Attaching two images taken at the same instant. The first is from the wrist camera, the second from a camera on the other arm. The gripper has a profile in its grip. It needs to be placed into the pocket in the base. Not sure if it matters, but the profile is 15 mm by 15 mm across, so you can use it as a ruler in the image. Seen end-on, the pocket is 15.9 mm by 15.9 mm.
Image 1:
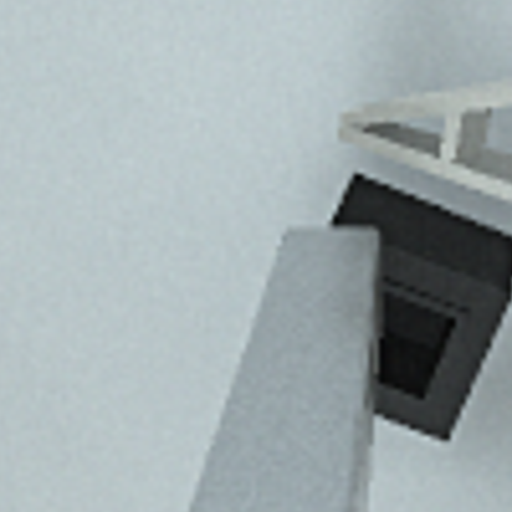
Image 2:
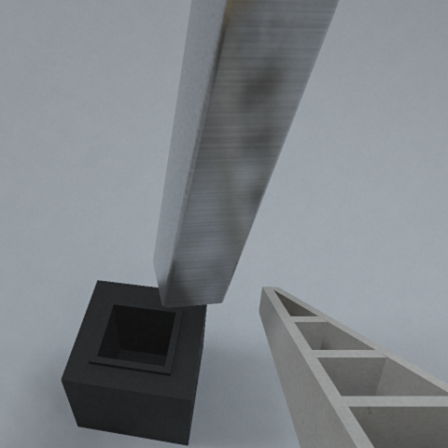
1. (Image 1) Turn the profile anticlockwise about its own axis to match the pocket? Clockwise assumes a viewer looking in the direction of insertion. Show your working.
Across its tip, its midline runs from x=285, y=277 to x=381, y=277
Matched to the pocket, that would run from x=287, y=260 to x=378, y=293
So it's rolled about 21° anticlockwise
=> no
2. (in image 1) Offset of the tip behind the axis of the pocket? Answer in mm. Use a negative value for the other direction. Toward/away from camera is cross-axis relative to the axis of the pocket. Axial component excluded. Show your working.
Image 1: tip at x=333, y=277, pocket at x=395, y=343
Image 2: tip at x=187, y=280, pocket at x=137, y=333
Let g be the gap along the axis, d the offset away from image 1's camera, and s the offset to the right in image 1
s ≈ -12.8 mm
In image 1 it looks -7.0 mm out along the axis: 0.44 g + 0.9 d + 0.06 s = -7.0
In image 2 it looks 11.7 mm out along the axis: 0.6 g + 0.21 d - 0.77 s = 11.7
Solving: g = 6.6 mm, d = -10.2 mm
=> -10.2
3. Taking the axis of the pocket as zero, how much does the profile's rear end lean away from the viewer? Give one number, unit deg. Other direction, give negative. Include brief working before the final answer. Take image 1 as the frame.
If it were straight, the profile would be seen about 25° from end-on
It's seen about 16° from end-on
Its rear end leans 25 - 16 = 9° toward the viewer, so its tip points away from the viewer
=> -9
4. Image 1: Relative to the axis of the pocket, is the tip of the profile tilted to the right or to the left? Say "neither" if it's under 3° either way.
left
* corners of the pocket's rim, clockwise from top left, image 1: x=365, y=283, x=457, y=319, x=423, y=400, x=335, y=366
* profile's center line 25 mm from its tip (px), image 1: x=323, y=328
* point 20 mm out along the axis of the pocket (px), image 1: x=379, y=399
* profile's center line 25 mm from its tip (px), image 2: x=207, y=203
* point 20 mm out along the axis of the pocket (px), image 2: x=132, y=276
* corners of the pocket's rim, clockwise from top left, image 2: x=113, y=304, x=176, y=312, x=164, y=366, x=97, y=356
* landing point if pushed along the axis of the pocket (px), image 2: x=186, y=298
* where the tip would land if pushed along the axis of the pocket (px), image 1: x=339, y=260
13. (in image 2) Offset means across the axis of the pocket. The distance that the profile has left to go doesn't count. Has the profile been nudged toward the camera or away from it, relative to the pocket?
Away from it
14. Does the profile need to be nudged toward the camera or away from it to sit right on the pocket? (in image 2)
Toward it
